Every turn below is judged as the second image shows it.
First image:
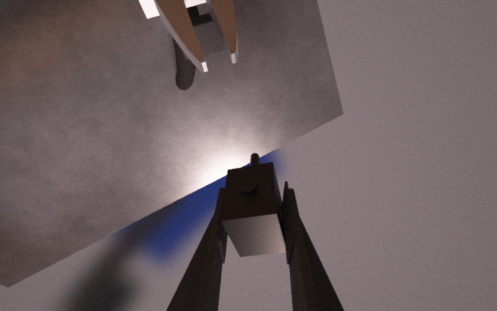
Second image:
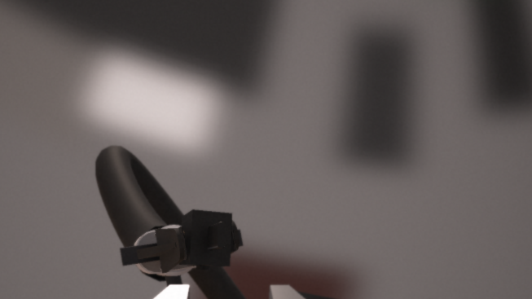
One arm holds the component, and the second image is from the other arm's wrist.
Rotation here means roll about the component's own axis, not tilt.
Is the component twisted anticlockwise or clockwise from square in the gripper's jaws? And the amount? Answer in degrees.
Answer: clockwise, 13 deg
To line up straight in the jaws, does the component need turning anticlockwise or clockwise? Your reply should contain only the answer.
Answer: anticlockwise
